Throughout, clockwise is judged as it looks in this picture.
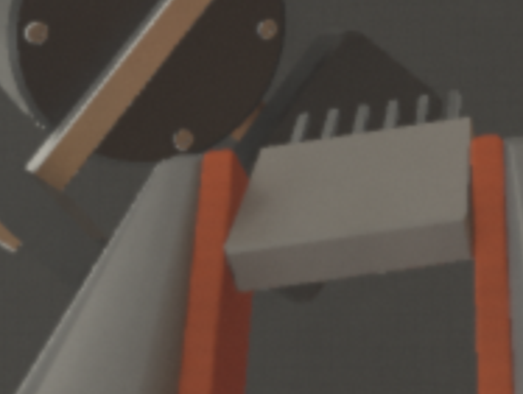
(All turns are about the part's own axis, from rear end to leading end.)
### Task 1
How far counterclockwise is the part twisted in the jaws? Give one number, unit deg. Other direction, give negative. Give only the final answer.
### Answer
6
